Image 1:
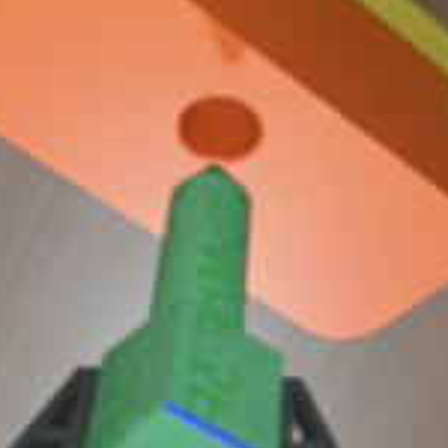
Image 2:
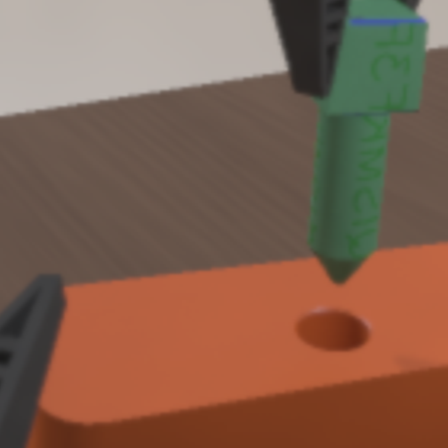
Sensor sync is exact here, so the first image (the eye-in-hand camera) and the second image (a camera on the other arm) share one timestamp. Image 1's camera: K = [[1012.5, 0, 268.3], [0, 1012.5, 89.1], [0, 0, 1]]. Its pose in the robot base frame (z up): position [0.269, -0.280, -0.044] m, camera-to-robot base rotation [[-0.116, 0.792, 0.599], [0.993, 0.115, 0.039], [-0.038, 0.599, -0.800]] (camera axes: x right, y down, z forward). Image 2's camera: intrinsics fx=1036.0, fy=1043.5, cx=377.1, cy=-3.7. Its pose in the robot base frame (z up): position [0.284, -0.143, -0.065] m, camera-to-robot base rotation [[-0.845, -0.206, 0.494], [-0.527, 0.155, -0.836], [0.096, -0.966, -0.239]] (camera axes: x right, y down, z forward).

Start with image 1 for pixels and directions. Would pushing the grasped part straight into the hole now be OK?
Yes. It's lined up and straight, so slide it straight in.
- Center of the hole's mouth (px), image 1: (220, 130)
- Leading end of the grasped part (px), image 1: (215, 169)
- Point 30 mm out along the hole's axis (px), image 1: (202, 276)
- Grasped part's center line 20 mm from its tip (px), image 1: (202, 271)
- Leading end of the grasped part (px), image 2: (338, 280)
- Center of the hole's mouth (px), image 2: (333, 328)
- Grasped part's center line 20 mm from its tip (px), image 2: (349, 172)
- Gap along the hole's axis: 9.3 mm
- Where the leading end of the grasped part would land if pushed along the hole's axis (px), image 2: (334, 329)
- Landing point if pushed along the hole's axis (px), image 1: (220, 130)
